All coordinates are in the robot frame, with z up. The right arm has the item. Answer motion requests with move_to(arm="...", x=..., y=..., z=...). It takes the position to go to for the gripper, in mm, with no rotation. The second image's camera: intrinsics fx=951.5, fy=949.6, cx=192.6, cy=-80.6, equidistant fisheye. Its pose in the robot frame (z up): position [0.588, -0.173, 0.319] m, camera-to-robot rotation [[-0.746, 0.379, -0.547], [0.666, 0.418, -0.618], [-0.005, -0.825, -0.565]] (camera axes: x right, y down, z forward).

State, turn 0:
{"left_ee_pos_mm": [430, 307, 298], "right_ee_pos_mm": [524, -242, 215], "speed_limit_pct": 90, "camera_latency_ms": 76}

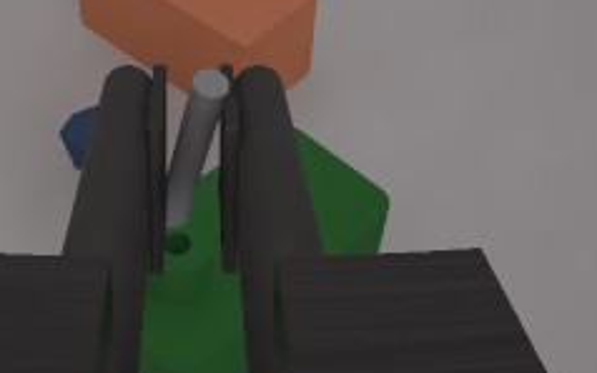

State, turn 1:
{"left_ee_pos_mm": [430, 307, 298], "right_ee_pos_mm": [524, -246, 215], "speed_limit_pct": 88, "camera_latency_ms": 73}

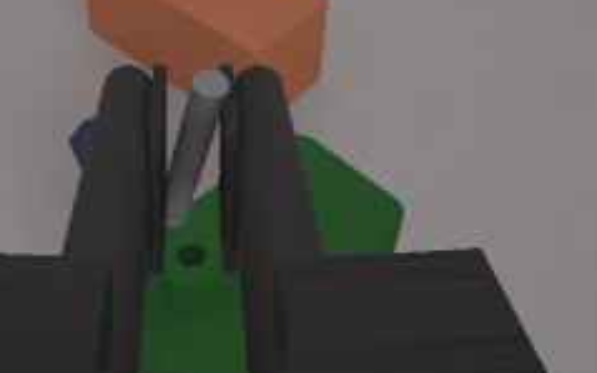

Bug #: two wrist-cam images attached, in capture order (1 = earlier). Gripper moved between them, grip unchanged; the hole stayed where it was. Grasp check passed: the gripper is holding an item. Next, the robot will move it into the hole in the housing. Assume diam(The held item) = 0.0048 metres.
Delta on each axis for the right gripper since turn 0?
[0, -4, 0]
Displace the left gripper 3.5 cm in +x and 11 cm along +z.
move_to(arm="left", x=465, y=307, z=408)
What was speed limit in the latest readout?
88%
